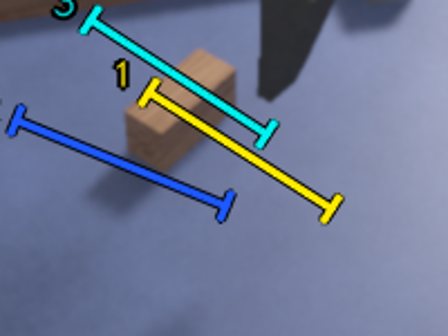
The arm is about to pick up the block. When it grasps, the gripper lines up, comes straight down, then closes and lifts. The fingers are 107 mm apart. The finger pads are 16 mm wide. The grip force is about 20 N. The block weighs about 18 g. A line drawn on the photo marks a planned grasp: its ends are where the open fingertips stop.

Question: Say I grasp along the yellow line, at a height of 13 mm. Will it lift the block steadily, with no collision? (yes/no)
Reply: yes
